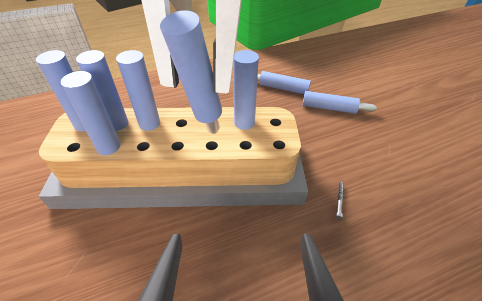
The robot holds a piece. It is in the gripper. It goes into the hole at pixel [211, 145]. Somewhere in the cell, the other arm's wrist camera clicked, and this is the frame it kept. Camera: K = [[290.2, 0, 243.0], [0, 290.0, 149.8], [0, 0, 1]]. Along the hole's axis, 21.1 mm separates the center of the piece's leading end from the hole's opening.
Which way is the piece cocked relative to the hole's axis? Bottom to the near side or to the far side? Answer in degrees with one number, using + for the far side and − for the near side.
+9

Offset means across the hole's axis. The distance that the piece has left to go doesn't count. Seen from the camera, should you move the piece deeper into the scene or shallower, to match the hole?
Deeper

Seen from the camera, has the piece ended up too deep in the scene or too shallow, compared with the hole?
Too shallow

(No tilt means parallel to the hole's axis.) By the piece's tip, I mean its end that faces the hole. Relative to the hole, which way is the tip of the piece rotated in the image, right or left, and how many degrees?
Right, 8 degrees

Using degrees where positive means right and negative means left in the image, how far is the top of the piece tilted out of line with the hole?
-8°

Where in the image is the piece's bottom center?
[214, 131]

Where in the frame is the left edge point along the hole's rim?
[205, 146]

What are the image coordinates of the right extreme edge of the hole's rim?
[217, 145]

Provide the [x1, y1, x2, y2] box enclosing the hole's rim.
[205, 141, 217, 150]

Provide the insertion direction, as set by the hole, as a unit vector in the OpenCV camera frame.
[-0.01, 0.68, 0.74]

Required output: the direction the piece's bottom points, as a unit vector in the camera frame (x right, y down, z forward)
[0.10, 0.53, 0.84]

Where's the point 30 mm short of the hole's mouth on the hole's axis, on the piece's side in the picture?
[207, 104]

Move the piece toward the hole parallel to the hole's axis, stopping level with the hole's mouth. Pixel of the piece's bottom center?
[216, 159]
